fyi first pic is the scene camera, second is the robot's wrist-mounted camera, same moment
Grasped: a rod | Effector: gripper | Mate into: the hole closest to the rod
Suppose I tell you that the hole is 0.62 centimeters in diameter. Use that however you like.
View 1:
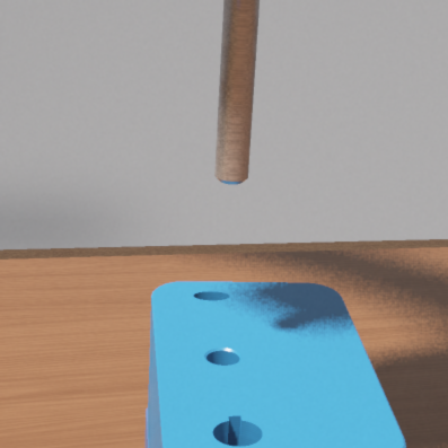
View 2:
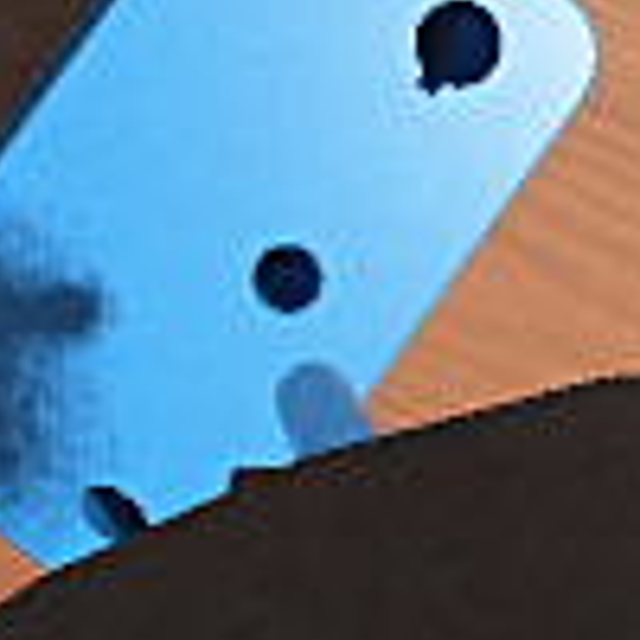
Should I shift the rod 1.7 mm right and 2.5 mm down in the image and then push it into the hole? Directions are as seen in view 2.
Not yet. That move goes the wrong way. Move the rod 1.7 mm right and 2.5 mm up in the image. Then push it straight in.
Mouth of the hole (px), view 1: (223, 356)
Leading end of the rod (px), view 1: (231, 180)
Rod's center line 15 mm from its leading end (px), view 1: (236, 97)
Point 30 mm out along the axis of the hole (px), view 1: (232, 205)
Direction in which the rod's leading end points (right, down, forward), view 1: [-0.10, 0.92, 0.39]
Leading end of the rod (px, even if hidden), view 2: (313, 398)
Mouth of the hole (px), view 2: (287, 279)
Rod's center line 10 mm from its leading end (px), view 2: (331, 434)
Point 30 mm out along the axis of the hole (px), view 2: (329, 354)
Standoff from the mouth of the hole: 33.7 mm
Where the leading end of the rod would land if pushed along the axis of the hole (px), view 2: (269, 306)
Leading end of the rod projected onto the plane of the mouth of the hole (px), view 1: (221, 349)
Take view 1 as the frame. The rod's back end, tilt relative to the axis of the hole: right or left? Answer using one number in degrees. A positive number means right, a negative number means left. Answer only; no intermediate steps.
0
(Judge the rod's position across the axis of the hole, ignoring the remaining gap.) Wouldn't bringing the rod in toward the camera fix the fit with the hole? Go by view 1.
Yes
